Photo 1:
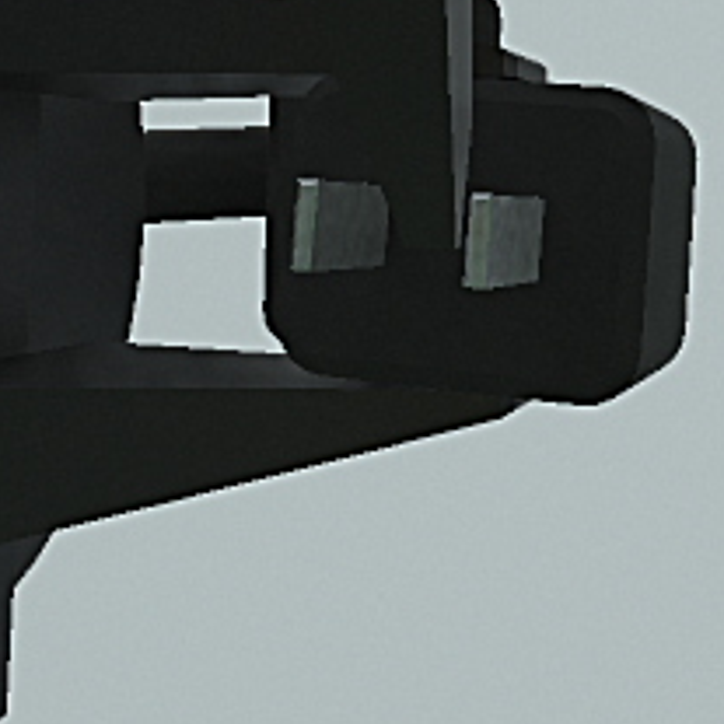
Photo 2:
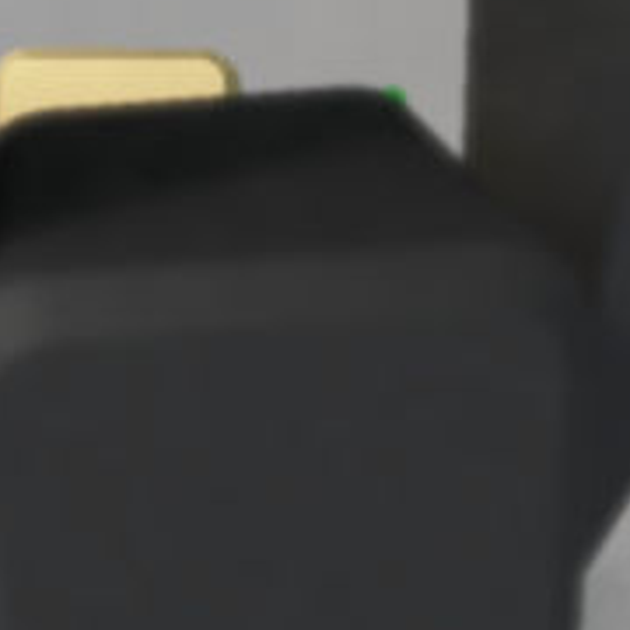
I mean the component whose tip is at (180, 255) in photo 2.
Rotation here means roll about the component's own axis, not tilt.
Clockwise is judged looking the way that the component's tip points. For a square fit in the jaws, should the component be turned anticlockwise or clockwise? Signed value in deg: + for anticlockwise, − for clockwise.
-4

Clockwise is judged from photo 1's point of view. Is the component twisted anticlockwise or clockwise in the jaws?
Clockwise

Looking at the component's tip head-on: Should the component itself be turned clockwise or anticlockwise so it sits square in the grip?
Anticlockwise

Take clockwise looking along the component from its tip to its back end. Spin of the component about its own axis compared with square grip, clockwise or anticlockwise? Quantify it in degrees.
Clockwise, 4°
